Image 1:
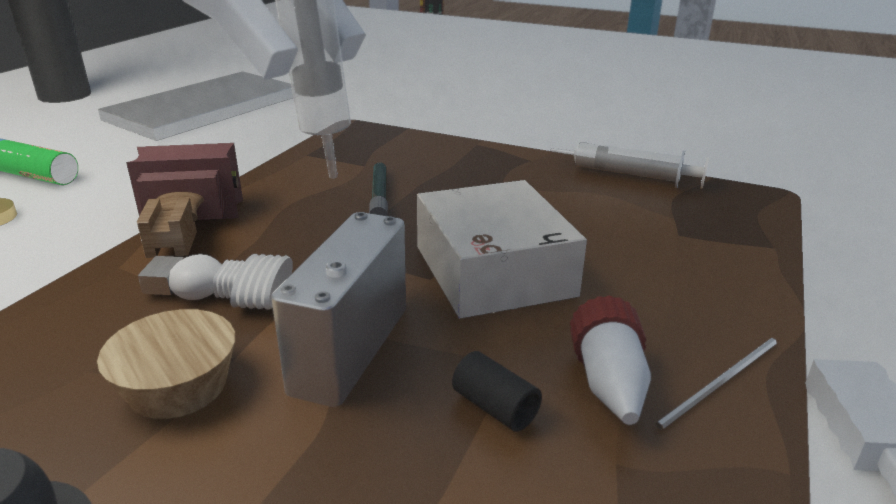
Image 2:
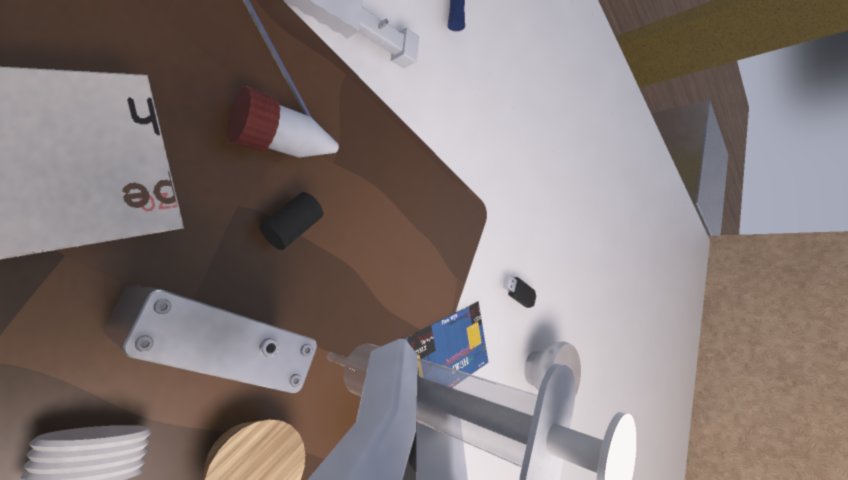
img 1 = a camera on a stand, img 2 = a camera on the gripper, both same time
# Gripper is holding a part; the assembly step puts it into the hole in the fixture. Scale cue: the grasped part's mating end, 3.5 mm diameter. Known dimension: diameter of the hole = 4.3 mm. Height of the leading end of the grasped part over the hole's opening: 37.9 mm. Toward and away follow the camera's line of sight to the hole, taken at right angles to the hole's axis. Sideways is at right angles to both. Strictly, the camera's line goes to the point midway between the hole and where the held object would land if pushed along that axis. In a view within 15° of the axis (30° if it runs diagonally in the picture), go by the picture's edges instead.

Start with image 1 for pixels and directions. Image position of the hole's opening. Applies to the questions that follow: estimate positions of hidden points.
[336, 265]

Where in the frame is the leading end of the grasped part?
[333, 176]

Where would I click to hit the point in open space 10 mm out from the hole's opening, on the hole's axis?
[334, 241]

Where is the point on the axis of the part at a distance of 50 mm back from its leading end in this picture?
[309, 27]

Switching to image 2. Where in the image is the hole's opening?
[271, 348]

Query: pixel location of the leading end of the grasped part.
[329, 356]

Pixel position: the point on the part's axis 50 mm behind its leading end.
[433, 394]

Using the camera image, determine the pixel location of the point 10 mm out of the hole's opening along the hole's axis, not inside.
[281, 352]

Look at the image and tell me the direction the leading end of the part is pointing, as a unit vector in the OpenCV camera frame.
[-0.74, -0.04, 0.67]

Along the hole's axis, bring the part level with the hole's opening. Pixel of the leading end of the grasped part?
[282, 341]

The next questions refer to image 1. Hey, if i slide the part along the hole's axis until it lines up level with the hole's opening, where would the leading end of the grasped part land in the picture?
[341, 271]

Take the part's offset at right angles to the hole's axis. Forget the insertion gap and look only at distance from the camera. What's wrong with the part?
Too close to the camera.

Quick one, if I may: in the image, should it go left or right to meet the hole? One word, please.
left

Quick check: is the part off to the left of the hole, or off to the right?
It's off to the right.

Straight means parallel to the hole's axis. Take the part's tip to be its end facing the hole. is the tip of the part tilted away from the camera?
yes

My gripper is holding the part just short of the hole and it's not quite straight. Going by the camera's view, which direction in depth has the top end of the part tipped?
Toward the camera
